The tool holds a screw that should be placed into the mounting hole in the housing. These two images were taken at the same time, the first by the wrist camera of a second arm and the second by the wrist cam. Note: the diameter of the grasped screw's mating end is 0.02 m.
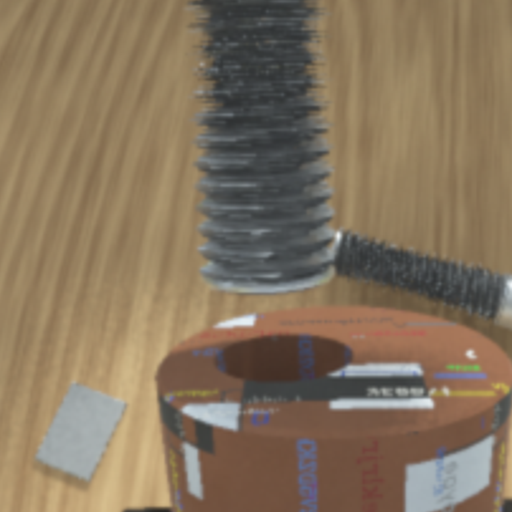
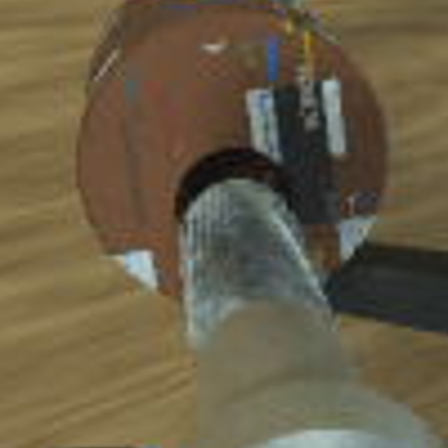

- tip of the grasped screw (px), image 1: (268, 278)
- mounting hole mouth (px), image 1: (283, 356)
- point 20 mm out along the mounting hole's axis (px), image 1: (278, 226)
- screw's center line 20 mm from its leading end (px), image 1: (262, 143)
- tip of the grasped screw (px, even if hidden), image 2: (238, 235)
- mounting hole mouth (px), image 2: (235, 205)
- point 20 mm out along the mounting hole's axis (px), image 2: (244, 237)
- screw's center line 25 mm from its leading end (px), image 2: (249, 281)
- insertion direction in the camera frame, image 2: [-0.09, -0.49, 0.87]
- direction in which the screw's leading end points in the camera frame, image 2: [-0.09, -0.49, 0.87]
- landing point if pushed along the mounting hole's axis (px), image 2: (233, 216)
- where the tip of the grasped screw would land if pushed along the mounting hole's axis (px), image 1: (272, 355)

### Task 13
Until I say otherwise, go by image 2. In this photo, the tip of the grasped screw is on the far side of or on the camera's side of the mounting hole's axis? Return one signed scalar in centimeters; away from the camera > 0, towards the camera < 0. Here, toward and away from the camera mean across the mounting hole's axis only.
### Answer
+0.17

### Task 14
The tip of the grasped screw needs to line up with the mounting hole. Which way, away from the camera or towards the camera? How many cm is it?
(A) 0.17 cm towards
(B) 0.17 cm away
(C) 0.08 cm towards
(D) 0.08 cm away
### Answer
A

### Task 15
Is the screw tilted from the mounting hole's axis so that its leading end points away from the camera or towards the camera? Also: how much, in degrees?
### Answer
0°

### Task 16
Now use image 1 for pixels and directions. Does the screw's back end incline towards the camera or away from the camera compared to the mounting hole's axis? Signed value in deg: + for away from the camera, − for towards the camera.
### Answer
0
